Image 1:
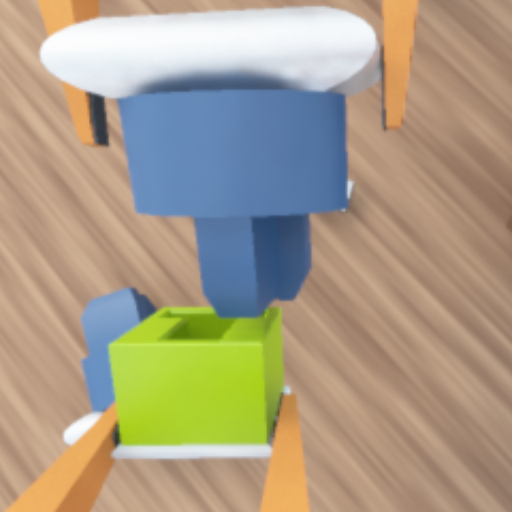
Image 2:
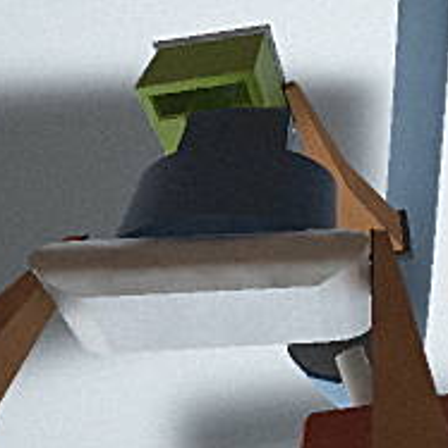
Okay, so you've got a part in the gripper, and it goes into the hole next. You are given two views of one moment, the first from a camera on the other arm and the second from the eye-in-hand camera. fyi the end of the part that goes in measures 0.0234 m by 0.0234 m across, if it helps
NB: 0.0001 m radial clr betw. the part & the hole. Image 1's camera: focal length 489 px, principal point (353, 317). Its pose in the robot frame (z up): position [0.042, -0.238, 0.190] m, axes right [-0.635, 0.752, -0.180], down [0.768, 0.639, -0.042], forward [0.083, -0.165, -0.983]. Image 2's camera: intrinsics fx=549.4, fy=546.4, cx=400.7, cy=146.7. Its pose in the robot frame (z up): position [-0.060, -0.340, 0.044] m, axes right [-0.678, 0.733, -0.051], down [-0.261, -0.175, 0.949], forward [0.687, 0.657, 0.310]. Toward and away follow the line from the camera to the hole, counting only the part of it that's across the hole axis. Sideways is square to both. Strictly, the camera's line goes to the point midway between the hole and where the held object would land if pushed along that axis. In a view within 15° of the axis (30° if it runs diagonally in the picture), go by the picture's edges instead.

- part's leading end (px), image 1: (251, 305)
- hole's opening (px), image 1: (206, 322)
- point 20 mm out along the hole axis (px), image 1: (198, 233)
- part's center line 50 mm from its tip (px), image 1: (228, 53)
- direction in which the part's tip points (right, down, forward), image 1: [0.02, 0.95, 0.32]
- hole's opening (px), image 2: (213, 128)
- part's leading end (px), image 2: (252, 134)
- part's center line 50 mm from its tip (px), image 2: (215, 299)
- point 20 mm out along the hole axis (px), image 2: (197, 175)
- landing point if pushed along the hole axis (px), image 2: (254, 125)
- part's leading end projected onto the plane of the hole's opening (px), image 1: (252, 323)
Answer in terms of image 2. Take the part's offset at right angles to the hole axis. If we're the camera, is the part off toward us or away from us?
toward us
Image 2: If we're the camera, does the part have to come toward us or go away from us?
away from us
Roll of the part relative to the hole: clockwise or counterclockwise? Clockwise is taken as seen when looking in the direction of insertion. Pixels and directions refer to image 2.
clockwise
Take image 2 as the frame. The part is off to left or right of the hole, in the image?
Right
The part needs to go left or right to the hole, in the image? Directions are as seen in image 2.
Left
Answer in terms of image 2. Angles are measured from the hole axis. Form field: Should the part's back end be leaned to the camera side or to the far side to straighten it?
The back end should be leaned 4° to the camera side.
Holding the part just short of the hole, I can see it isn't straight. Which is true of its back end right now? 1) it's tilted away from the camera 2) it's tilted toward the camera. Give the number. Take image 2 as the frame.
1
